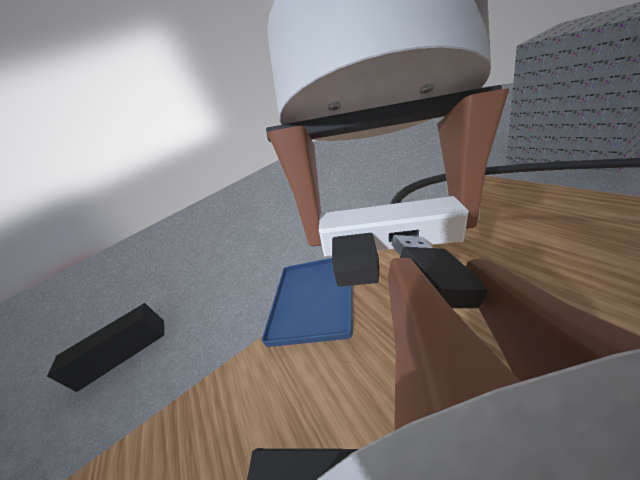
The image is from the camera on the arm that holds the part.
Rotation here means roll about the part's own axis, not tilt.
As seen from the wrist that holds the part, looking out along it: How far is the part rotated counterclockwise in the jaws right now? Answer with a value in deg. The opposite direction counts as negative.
-7
